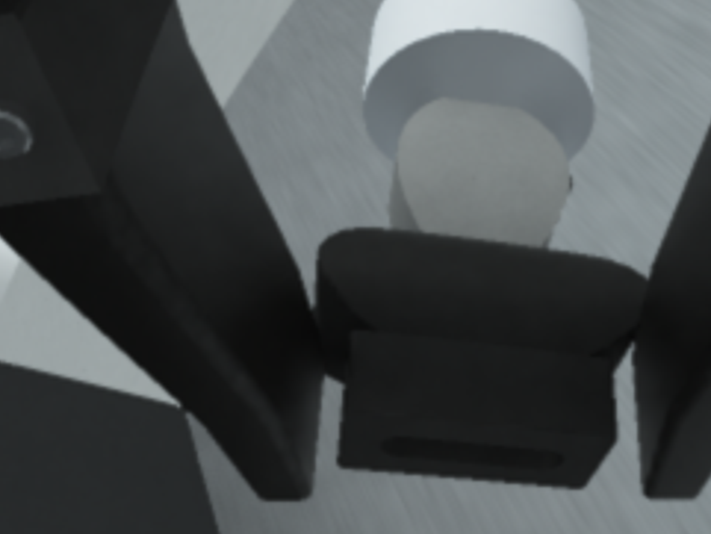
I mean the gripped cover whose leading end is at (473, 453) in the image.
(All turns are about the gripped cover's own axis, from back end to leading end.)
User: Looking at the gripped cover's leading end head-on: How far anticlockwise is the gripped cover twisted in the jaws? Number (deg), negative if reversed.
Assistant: -12
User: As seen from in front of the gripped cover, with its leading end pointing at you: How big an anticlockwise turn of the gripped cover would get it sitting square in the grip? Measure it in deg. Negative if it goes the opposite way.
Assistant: 12
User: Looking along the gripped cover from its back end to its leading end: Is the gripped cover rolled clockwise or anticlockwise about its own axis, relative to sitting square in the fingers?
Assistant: anticlockwise
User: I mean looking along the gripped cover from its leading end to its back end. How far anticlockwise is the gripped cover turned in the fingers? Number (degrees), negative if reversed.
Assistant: -12
